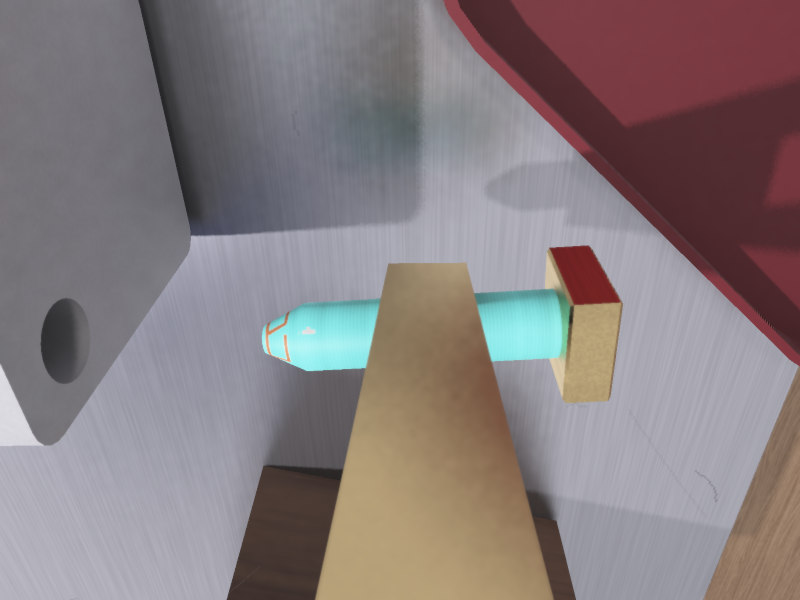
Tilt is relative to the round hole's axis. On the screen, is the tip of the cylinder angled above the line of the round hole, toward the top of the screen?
No
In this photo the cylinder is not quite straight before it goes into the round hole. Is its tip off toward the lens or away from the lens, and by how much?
Away from the lens, 2°
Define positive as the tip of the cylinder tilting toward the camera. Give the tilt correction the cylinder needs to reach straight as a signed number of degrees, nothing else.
2
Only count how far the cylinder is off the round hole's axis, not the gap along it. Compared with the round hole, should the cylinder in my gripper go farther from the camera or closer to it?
It should go closer to the camera.
